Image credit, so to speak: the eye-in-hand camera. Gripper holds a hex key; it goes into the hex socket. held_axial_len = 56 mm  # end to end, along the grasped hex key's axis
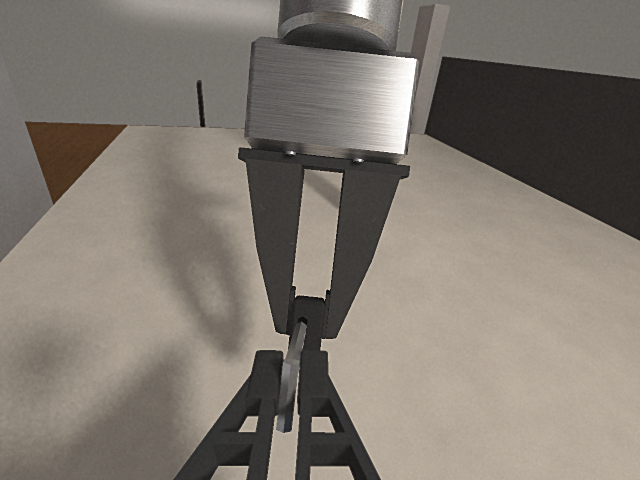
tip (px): x=301, y=327
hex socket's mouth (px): x=302, y=322
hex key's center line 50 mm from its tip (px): x=291, y=367
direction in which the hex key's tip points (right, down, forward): [0.00, -0.01, 1.00]
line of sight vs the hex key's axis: 15°

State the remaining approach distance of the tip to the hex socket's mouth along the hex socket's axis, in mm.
Can't tell exactly from nearly end-on: probably 5 to 25 mm. A side view would help.
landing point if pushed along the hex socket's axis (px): x=303, y=318

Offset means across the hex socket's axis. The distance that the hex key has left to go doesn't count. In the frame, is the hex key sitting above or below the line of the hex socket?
Above

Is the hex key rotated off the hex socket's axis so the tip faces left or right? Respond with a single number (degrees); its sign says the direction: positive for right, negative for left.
0

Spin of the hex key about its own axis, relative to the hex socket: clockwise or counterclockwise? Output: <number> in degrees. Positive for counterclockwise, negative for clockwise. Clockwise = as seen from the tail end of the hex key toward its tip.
0

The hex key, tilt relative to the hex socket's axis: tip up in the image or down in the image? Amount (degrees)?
0°
